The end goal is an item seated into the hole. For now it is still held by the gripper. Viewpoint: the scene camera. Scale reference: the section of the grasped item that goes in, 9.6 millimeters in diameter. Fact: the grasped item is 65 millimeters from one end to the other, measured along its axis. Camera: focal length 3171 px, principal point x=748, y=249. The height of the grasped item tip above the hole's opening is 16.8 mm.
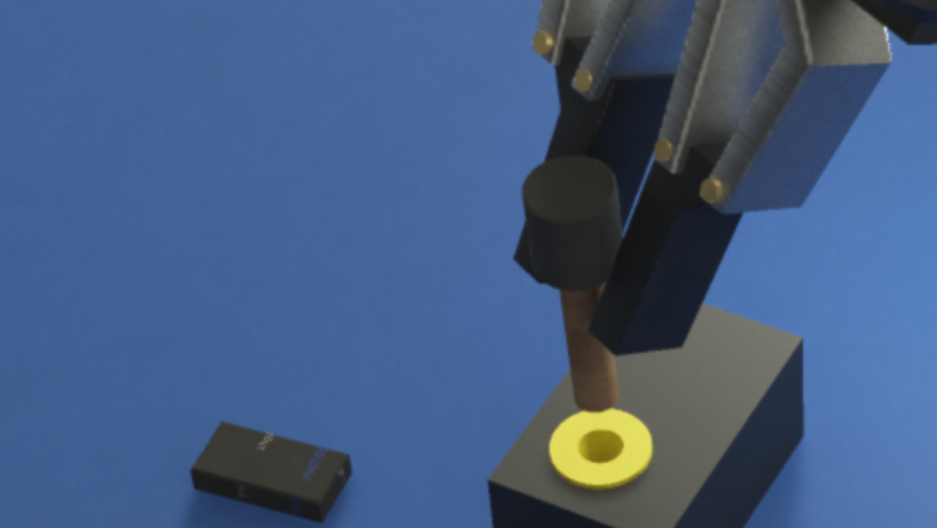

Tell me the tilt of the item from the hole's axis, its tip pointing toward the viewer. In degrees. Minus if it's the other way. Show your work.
If it were straight, the item would be seen about 43° from end-on
It's seen about 41° from end-on
Its top leans 43 - 41 = 2° toward the viewer, so its tip points away from the viewer
So: -2
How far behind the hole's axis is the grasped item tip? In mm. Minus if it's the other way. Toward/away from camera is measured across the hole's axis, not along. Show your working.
Tip at x=596, y=399, hole at x=600, y=446
Gap along the axis ≈ 16.8 mm
Pushed straight in, it lands at x=600, y=451
Its miss has a component of 5.7 px toward the viewer
Scale that way ≈ 3.39 px/mm
Offset = 5.7 / 3.39 = 1.7 mm
So: -1.7
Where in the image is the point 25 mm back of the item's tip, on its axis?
x=586, y=320
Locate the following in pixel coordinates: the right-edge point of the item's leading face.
x=614, y=397
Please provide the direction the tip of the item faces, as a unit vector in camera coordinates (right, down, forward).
[0.05, 0.69, 0.72]
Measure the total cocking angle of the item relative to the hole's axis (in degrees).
3
